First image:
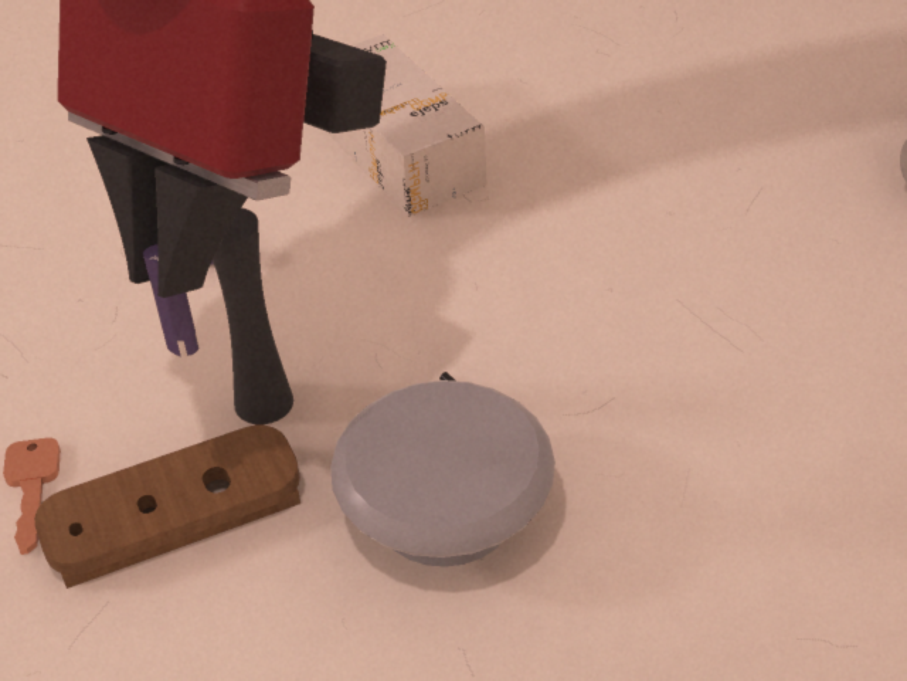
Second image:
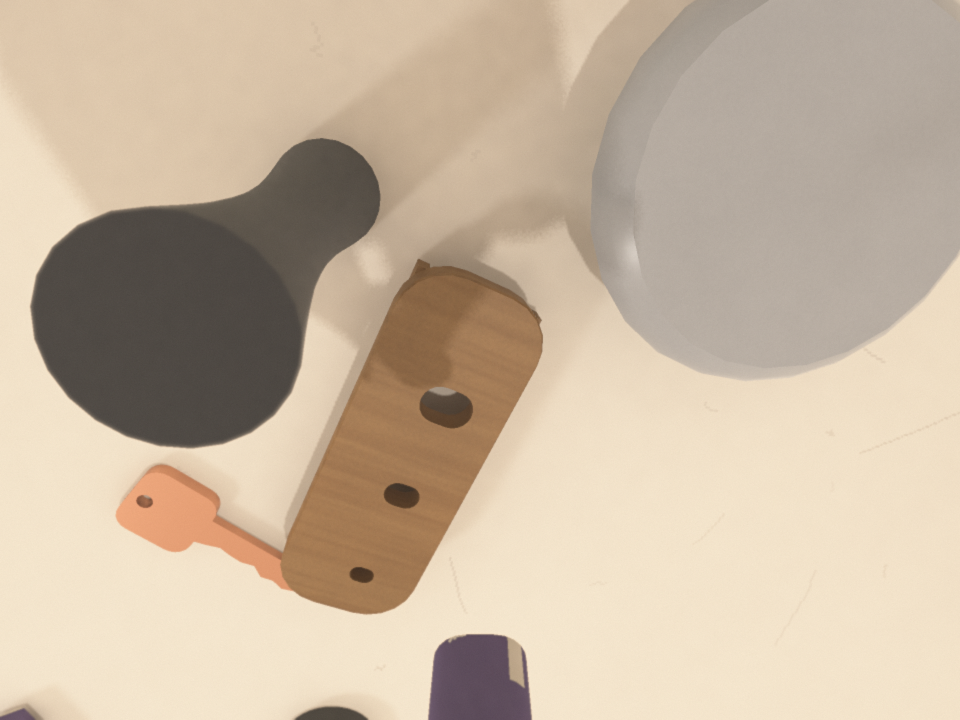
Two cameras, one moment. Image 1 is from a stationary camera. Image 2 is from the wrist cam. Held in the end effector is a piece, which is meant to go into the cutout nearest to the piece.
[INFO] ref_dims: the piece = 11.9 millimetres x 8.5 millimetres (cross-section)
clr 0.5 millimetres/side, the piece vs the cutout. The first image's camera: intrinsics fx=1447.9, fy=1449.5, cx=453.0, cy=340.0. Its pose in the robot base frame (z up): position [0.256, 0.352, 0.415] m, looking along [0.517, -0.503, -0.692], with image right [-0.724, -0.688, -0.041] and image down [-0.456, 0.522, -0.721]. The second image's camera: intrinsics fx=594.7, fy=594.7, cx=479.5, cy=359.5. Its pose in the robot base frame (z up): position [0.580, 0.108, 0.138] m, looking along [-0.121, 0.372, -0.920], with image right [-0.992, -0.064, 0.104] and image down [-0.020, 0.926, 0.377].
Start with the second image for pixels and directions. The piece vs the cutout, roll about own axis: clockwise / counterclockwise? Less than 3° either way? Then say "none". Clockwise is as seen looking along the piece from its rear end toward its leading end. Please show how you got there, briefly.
Across its leading end, its midline runs from [433, 661] to [526, 661]
Matched to the cutout, that would run from [438, 645] to [521, 676]
So it's rolled about 26° counterclockwise
Final answer: Counterclockwise
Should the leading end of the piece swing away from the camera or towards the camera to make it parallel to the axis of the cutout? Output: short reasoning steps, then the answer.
If it were straight, the piece would be seen about 49° from end-on
It's seen about 46° from end-on
Its rear end leans 49 - 46 = 3° towards the camera, so its leading end points away from the camera
Final answer: Towards
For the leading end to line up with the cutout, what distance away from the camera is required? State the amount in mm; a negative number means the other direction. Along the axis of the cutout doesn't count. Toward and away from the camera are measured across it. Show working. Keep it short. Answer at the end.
The second image: leading end at [479, 661], cutout at [446, 407]
The first image: leading end at [183, 347], cutout at [216, 479]
Let g be the gap along the axis, d the offset away from the second image's camera, and s the offset to the right in the second image
s ≈ 0.5 mm
In the second image it looks 32.4 mm out along the axis: 0.45 g + 0.89 d = 32.4
In the first image it looks 45.5 mm out along the axis: 0.67 g - 0.46 d - 0.58 s = 45.5
Solving: g = 69.3 mm, d = 1.4 mm
Final answer: -1.4
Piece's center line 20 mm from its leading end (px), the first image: [171, 298]
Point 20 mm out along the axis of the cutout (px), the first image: [207, 443]
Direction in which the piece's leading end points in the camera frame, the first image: [0.08, 0.79, 0.60]
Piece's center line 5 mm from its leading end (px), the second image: [479, 694]
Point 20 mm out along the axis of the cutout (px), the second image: [451, 452]
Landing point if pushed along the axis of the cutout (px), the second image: [449, 412]
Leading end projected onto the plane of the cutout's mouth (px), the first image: [215, 482]
